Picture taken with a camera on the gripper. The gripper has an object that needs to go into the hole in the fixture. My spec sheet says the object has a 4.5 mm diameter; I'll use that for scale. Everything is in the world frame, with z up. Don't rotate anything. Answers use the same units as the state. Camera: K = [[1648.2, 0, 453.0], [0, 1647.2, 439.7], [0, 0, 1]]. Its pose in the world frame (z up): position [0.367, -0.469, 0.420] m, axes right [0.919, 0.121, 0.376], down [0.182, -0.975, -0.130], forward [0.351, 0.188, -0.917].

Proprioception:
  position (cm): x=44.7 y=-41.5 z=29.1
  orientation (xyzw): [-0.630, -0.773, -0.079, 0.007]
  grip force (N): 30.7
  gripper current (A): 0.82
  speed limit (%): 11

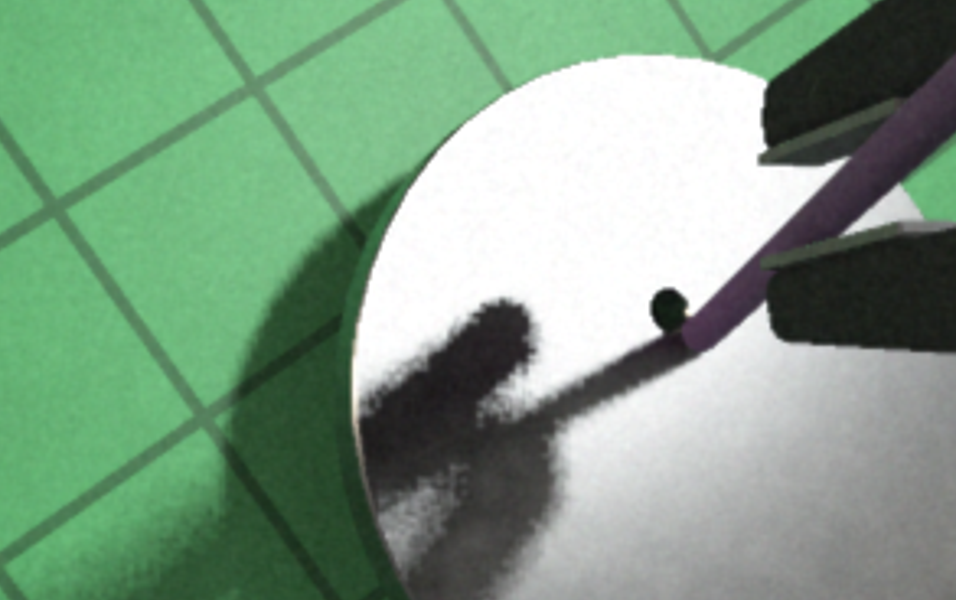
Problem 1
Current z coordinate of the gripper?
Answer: 29.1 cm
